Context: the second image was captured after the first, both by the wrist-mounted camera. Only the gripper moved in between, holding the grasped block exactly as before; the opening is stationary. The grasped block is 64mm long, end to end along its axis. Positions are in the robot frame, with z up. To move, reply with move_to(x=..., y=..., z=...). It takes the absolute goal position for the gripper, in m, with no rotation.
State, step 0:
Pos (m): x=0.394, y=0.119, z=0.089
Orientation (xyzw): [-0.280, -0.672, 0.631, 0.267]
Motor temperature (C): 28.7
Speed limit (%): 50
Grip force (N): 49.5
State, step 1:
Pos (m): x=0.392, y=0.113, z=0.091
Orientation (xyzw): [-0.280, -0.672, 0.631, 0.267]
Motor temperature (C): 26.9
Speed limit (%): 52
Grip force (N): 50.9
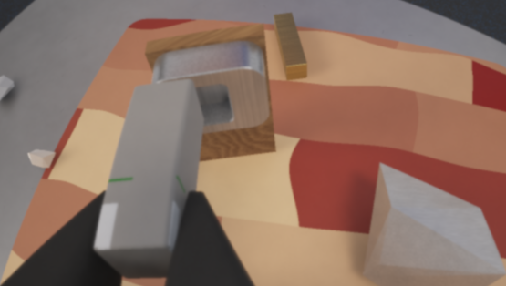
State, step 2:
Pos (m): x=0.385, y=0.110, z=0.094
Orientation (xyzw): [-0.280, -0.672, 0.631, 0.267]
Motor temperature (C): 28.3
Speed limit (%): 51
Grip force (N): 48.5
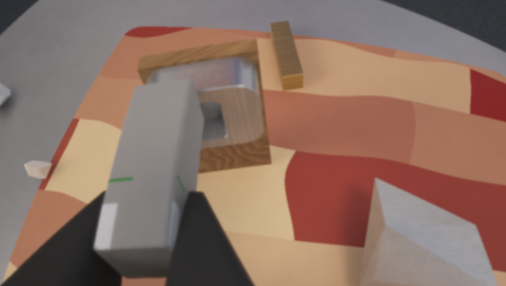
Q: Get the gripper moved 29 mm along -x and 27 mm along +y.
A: move_to(x=0.356, y=0.137, z=0.094)

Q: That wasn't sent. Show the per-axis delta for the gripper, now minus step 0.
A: x=-0.009, y=-0.009, z=0.005
